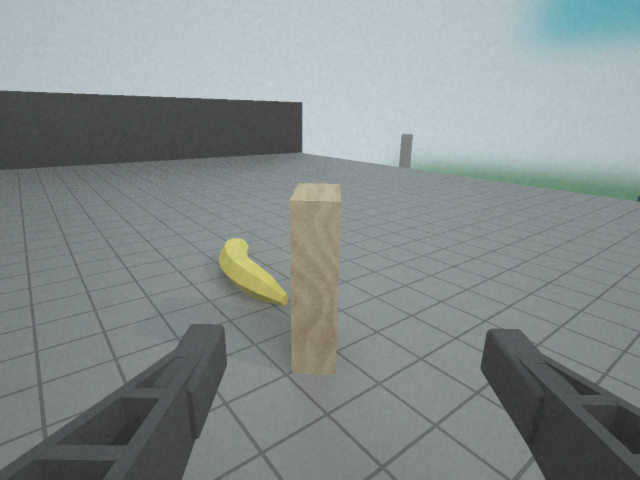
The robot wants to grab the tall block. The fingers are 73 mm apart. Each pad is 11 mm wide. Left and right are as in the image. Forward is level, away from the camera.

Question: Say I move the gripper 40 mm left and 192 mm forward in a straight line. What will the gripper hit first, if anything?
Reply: The tall block
